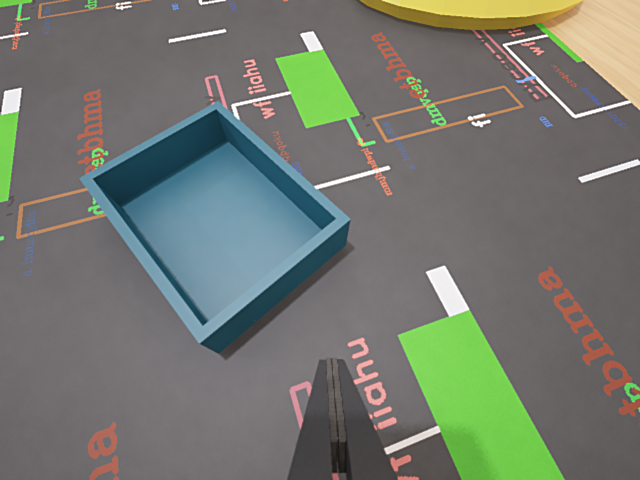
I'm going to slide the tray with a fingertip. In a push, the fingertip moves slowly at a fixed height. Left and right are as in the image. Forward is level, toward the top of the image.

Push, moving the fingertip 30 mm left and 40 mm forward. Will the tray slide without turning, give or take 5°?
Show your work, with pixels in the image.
The push goes from [331, 369] to [254, 263].
In the image, it goes mostly up.
The center of mass is at [220, 217]. Projected to the push's height, it's at [217, 211].
The push's line passes through the center of mass.
Pushing up, through the center of mass, slides it with almost no turn.
Answer: Yes.
